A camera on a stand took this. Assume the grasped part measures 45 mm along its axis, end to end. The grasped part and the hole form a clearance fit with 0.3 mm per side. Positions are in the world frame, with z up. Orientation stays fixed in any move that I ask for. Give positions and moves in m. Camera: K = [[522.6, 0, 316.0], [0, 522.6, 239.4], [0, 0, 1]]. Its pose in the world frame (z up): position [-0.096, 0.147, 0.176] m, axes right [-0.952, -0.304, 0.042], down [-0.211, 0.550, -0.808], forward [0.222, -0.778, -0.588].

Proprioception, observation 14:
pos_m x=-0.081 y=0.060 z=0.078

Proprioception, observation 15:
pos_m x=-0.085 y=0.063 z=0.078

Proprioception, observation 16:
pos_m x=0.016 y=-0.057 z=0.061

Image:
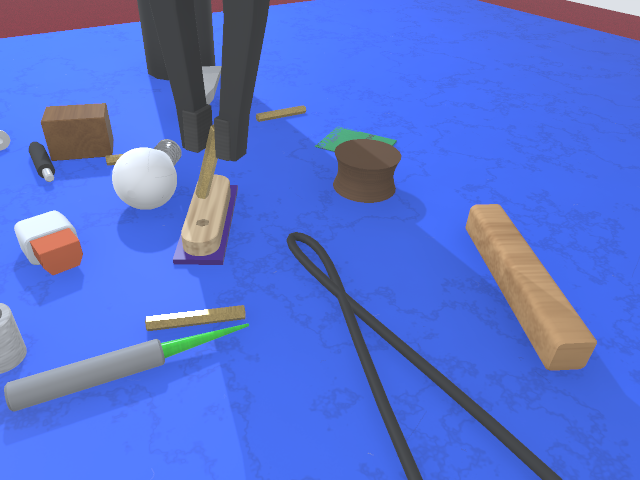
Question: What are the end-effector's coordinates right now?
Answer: x=0.016 y=-0.057 z=0.061
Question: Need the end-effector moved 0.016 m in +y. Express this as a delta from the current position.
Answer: x=0.000 y=0.016 z=0.000
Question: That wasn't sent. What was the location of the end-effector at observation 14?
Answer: x=-0.081 y=0.060 z=0.078
